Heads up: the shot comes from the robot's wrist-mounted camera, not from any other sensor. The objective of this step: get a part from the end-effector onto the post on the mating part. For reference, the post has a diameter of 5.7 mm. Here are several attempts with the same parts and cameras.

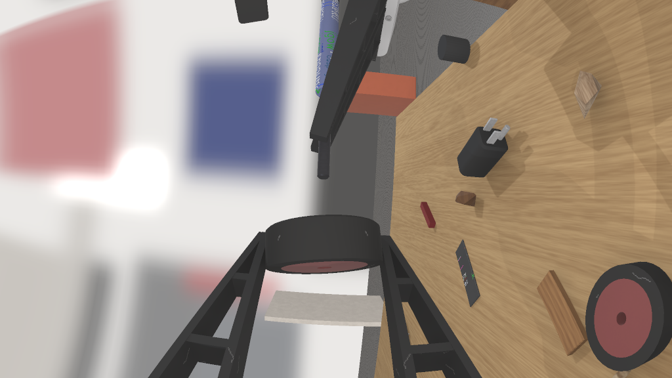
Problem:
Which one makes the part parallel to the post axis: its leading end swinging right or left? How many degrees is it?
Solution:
4.7° right
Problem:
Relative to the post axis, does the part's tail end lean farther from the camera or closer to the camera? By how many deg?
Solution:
0.6° closer
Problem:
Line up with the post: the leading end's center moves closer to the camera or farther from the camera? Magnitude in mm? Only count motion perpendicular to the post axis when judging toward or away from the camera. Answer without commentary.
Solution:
1.2 mm farther
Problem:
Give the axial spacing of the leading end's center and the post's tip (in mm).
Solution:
24.7

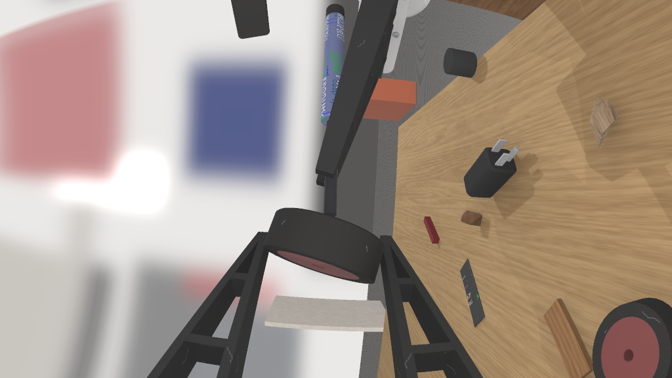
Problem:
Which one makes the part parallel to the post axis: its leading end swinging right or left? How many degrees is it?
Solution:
16.2° left
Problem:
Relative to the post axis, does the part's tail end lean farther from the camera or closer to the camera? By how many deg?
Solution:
0.1° farther
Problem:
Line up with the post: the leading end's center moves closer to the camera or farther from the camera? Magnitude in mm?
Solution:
0.1 mm farther
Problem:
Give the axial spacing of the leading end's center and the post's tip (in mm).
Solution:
6.7

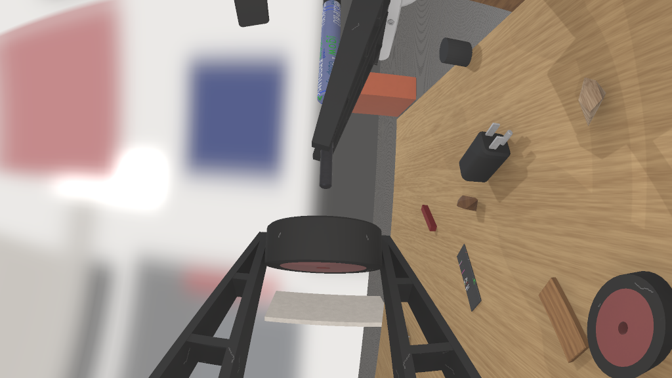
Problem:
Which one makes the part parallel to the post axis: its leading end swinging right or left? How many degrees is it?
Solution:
0.0°
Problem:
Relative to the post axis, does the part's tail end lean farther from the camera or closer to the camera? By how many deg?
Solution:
0.0°
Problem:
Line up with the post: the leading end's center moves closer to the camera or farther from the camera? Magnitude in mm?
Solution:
1.2 mm farther
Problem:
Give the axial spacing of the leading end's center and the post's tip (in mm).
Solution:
20.2

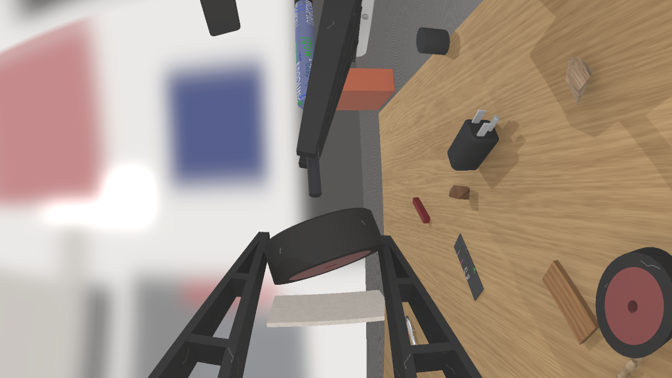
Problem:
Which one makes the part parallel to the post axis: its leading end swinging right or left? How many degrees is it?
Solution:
14.7° right
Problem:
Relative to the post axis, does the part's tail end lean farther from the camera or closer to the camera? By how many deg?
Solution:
0.3° farther
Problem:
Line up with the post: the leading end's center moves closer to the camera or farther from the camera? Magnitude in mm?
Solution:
2.9 mm closer
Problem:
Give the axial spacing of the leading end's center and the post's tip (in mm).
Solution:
14.8

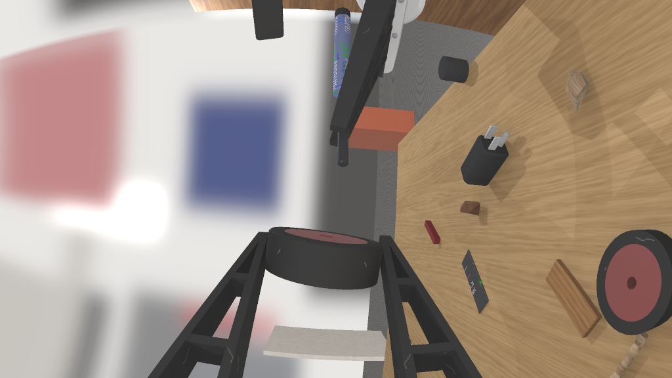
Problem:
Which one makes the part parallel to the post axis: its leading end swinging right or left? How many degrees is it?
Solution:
7.3° left
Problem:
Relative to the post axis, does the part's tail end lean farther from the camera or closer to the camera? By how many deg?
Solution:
24.8° farther
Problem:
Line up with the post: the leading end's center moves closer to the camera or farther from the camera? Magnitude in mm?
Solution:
5.1 mm farther
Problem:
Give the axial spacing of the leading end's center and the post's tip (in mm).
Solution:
38.5

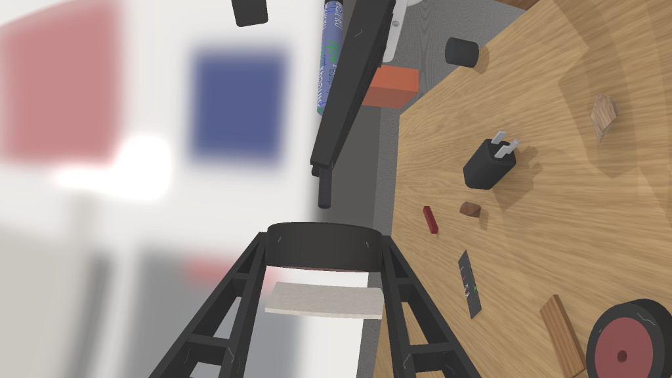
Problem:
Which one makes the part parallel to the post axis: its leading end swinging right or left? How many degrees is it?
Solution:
1.0° left
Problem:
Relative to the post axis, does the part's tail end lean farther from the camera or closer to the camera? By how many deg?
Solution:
2.9° farther
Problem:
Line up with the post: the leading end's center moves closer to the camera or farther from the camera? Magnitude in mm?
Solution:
1.0 mm closer
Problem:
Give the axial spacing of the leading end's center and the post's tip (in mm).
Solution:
10.5

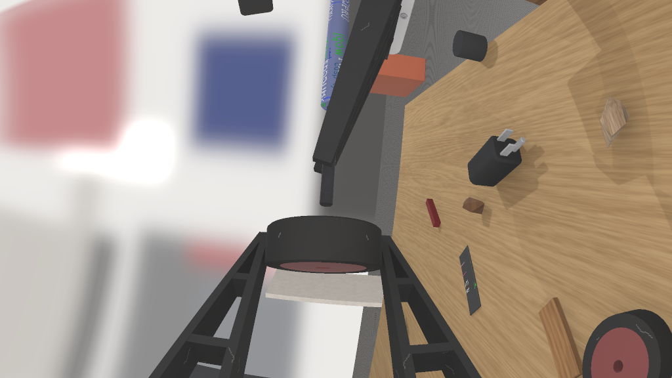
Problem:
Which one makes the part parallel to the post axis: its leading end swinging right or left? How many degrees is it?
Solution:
2.0° right
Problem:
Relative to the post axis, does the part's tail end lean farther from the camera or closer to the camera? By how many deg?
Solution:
4.3° closer
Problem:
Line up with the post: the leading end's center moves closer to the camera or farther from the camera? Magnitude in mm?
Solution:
3.1 mm closer
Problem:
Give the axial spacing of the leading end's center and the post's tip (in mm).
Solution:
10.2

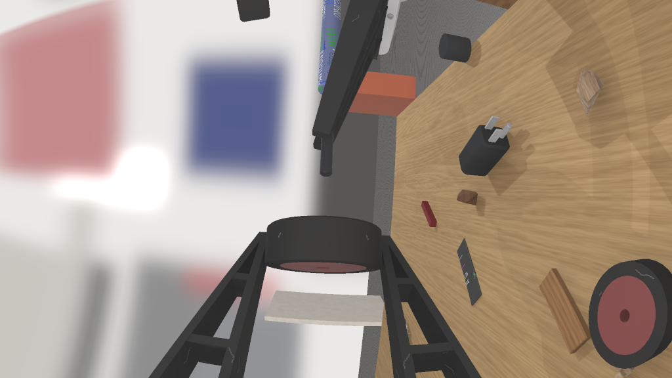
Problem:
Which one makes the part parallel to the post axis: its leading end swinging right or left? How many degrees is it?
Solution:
0.0°
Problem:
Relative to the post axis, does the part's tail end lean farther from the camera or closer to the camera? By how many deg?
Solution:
0.0°
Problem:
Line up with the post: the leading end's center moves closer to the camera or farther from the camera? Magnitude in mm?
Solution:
0.0 mm
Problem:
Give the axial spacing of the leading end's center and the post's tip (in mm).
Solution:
25.7
